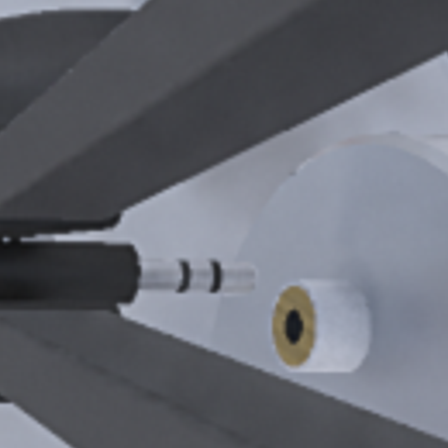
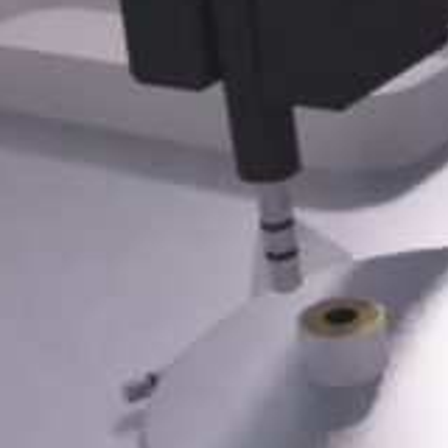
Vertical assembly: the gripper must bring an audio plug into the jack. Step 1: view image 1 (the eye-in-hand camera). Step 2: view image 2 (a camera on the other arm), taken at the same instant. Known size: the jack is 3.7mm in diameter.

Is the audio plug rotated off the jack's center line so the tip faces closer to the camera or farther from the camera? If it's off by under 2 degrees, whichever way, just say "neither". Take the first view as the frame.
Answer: neither
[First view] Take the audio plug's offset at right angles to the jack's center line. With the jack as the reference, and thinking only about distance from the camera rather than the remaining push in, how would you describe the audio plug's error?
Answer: Further from the camera than the target
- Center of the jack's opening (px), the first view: [294, 326]
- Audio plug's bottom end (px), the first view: [251, 278]
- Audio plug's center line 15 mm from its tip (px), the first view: [118, 274]
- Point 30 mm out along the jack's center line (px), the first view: [25, 324]
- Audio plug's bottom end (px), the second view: [287, 287]
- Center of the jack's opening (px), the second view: [340, 316]
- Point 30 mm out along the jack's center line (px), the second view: [315, 56]
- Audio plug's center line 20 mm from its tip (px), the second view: [261, 117]
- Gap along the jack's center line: 3.7 mm
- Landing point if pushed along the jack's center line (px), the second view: [290, 317]
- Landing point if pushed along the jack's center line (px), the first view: [283, 278]
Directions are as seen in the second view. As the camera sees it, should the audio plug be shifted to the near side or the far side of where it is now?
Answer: the near side
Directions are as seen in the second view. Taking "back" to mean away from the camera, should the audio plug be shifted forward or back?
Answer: forward
